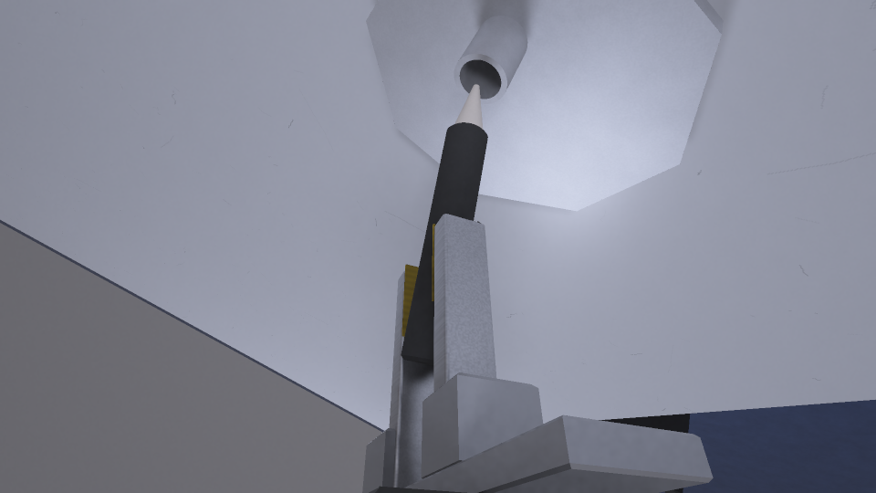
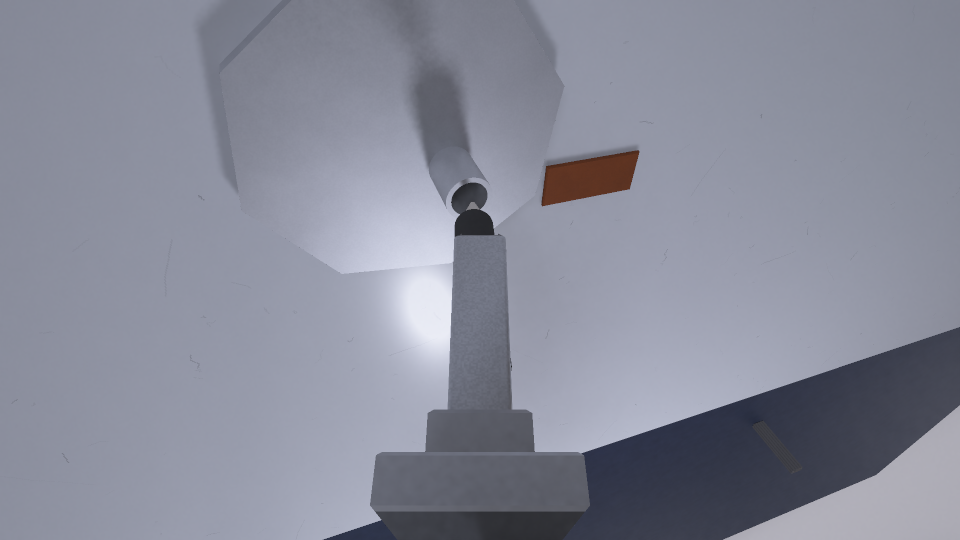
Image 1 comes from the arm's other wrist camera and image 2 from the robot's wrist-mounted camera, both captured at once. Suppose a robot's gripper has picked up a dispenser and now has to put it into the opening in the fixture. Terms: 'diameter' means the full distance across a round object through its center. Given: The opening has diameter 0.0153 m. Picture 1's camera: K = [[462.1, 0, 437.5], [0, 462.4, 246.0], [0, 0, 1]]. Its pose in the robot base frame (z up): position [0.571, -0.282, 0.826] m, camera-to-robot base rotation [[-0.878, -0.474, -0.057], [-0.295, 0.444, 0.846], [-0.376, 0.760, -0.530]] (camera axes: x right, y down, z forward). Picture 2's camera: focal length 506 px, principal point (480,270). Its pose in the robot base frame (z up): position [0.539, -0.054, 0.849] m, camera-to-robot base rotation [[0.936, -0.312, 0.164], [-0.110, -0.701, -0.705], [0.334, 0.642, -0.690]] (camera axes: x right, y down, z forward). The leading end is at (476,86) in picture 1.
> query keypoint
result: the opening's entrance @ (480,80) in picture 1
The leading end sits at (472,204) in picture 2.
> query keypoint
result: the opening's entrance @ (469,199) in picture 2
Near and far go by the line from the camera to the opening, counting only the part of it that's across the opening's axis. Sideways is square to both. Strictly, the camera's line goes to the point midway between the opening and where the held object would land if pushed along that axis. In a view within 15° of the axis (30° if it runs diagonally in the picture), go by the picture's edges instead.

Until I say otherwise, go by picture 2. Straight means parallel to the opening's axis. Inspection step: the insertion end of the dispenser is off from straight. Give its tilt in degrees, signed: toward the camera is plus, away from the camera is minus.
-18°

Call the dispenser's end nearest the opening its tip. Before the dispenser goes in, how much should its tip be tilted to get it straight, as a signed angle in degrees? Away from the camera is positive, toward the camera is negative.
-18°

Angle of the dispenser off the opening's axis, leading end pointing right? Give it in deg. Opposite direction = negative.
11

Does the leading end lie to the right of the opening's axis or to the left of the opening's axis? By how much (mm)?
0.0 mm

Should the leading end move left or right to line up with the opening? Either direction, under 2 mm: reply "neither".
neither

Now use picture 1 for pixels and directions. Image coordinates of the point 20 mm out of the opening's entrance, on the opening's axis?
(460,115)

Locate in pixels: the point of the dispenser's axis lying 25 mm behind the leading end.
(464,150)

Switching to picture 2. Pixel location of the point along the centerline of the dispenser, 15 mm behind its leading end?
(473,221)

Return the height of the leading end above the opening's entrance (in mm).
3.8 mm

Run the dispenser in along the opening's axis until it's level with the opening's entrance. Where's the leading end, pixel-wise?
(469,199)

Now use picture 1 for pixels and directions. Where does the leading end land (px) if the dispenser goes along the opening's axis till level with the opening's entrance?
(480,80)
